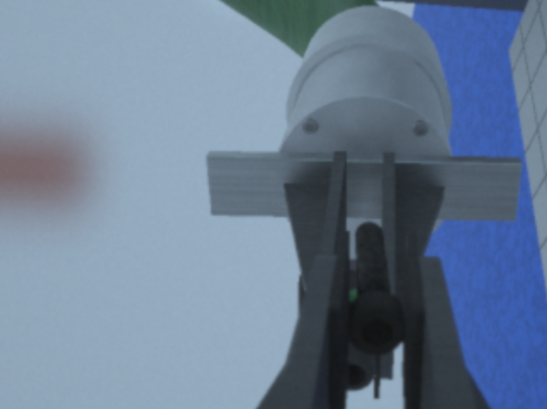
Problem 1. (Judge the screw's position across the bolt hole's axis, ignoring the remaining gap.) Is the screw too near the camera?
Yes
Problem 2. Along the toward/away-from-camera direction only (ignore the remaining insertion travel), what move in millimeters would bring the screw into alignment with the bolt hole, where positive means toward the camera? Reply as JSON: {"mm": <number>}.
{"mm": -33}
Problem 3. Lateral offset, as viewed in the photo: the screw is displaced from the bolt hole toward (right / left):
Right
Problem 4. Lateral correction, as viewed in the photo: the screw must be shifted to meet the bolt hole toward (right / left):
Left
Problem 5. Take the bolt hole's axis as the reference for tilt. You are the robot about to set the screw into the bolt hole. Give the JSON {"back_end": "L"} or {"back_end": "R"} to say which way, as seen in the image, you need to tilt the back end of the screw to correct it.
{"back_end": "L"}
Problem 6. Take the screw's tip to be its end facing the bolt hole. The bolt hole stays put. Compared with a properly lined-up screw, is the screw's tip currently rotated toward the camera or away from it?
The tip is rotated 4° away from the camera.
